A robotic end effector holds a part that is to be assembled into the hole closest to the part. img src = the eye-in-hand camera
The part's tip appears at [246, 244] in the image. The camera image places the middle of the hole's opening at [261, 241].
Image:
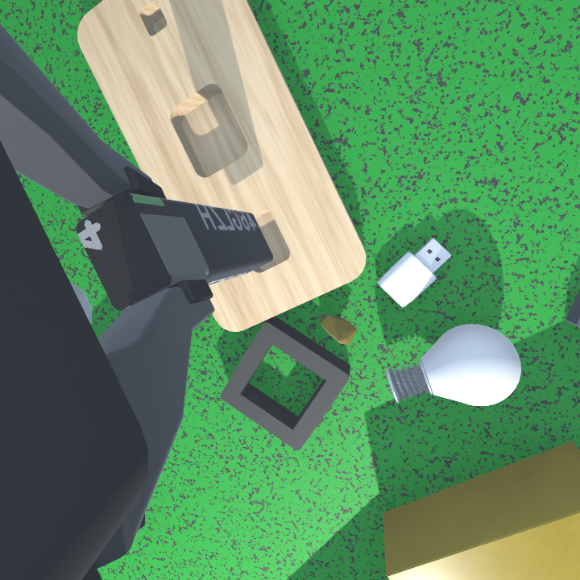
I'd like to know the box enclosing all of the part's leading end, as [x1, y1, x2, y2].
[218, 210, 275, 276]
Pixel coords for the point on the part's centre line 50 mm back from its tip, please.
[188, 248]
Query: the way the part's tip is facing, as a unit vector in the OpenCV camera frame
[0.24, -0.13, 0.96]
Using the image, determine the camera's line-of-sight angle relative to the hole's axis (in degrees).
16 degrees
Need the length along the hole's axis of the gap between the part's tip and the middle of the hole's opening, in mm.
21.3 mm
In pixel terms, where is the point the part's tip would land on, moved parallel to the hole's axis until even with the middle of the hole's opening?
[260, 242]
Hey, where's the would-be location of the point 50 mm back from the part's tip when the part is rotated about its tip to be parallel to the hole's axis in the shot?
[193, 250]
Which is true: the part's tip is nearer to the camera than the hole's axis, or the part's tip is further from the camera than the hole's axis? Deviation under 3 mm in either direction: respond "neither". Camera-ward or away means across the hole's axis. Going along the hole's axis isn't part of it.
neither
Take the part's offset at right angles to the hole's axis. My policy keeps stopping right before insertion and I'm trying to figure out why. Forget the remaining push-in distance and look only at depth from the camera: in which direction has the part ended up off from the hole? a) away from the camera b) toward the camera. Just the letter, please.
a
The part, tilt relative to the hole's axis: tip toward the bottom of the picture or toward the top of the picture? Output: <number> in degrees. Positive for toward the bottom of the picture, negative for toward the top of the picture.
1
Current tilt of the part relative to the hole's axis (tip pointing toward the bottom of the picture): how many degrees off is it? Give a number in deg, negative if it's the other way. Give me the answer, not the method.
1
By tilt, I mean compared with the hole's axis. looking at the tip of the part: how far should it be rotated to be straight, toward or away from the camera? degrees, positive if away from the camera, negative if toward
+2°
